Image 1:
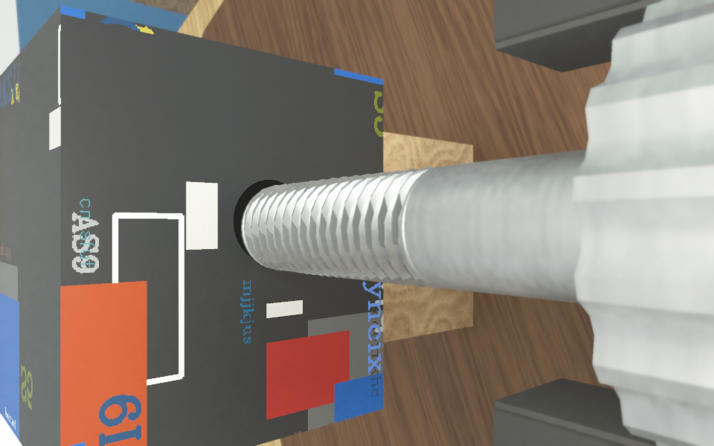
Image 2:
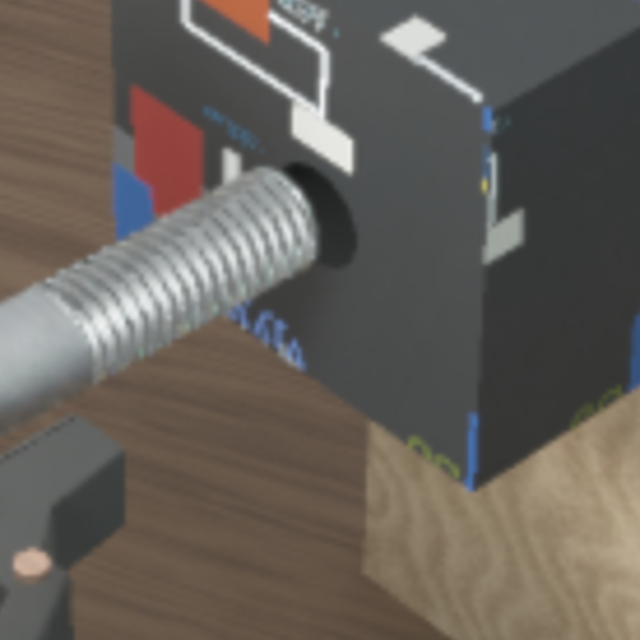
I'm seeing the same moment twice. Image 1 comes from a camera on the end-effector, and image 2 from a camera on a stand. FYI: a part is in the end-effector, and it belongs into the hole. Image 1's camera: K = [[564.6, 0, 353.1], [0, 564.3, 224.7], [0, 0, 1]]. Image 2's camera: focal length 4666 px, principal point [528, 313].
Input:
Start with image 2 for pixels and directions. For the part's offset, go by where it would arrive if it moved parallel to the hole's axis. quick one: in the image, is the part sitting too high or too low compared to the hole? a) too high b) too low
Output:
a

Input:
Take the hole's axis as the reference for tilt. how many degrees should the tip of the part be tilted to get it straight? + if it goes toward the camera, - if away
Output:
+2°
